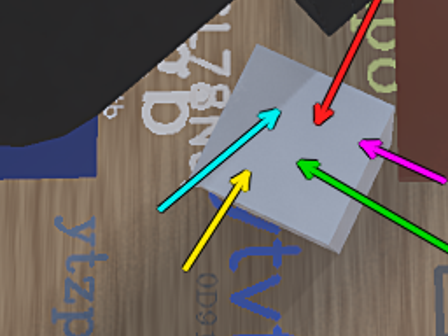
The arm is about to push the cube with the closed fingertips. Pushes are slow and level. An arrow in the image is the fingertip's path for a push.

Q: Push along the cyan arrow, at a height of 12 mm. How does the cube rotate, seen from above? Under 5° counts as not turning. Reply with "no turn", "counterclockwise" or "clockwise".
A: clockwise
